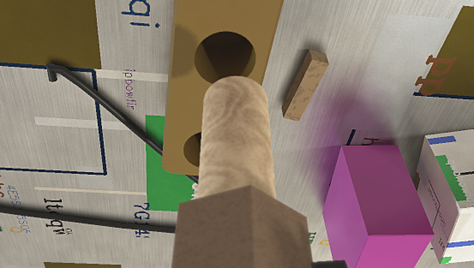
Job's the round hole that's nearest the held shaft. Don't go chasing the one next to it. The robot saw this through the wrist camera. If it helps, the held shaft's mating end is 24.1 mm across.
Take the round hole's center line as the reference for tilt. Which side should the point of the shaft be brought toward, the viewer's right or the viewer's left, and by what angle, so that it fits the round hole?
The viewer's left, 2.5°

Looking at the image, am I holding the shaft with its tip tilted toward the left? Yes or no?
No

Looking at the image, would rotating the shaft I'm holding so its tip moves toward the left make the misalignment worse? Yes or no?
No

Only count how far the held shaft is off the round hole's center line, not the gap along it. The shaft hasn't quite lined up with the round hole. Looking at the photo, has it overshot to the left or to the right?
It has overshot to the right.

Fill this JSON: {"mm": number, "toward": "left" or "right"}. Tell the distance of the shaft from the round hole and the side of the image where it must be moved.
{"mm": 2.9, "toward": "left"}

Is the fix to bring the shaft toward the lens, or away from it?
Away from the lens, 2.6 mm.
